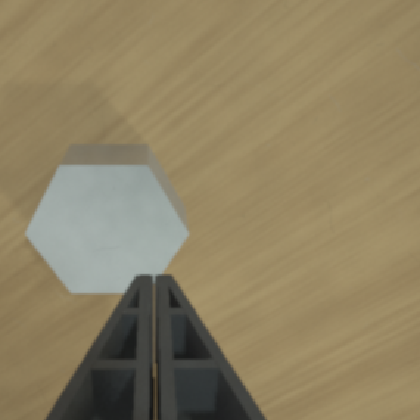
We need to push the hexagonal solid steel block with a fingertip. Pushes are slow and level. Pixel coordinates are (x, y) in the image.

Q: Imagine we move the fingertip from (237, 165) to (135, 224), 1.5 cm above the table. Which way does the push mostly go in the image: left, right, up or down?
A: left

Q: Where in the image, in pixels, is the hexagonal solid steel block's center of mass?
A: (109, 219)

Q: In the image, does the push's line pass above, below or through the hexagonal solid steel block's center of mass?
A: Below it

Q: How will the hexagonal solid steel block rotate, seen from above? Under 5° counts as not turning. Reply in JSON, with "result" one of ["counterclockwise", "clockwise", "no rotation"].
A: {"result": "clockwise"}
